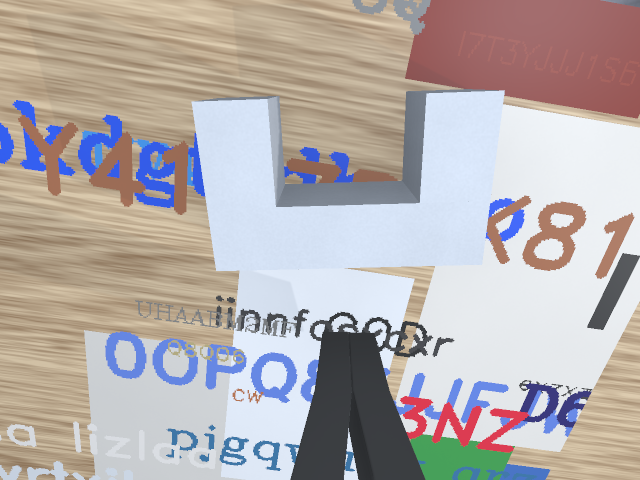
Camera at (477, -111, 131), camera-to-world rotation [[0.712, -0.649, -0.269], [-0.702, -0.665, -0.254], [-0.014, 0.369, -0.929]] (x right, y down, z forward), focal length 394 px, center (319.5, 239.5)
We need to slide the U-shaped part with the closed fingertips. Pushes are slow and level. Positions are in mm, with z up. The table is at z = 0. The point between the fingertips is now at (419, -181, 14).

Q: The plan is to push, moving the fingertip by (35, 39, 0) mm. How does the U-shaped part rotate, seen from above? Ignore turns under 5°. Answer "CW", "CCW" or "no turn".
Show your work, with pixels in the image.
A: The push goes from (347, 353) to (343, 213).
In the image, it goes mostly up.
The center of mass is at (345, 191).
The push's line passes through the center of mass.
Pushing up, through the center of mass, slides it with almost no turn.
Answer: no turn

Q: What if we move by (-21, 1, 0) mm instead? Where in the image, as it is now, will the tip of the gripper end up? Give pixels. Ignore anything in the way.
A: (303, 383)

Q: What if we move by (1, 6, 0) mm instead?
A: (338, 342)

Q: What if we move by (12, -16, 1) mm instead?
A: (401, 362)
